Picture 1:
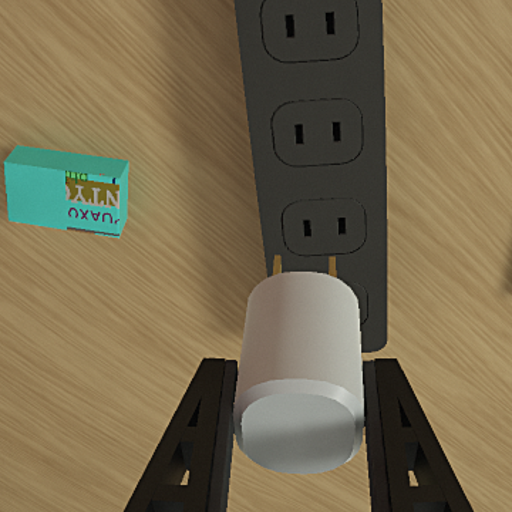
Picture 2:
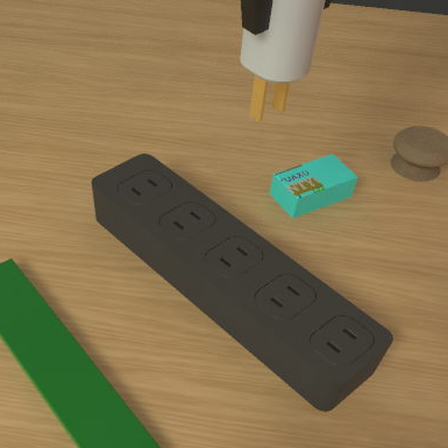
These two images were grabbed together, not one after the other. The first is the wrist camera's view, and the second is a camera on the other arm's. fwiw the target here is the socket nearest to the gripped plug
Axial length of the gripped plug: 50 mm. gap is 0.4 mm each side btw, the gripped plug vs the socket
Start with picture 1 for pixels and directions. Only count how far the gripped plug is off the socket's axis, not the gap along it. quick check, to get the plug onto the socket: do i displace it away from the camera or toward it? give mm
away from the camera, 2.3 mm

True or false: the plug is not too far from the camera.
True

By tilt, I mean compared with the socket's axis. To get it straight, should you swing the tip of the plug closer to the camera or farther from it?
farther

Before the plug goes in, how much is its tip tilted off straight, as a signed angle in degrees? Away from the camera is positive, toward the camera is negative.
-2°

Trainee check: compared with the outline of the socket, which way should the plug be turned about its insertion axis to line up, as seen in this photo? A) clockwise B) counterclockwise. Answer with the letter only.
B

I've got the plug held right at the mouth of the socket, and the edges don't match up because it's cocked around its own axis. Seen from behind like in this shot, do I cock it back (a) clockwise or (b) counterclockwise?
b

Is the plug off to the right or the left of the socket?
It's off to the left.

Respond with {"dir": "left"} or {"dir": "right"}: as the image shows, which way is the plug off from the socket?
{"dir": "left"}

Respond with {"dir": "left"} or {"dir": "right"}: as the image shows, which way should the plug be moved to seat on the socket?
{"dir": "right"}
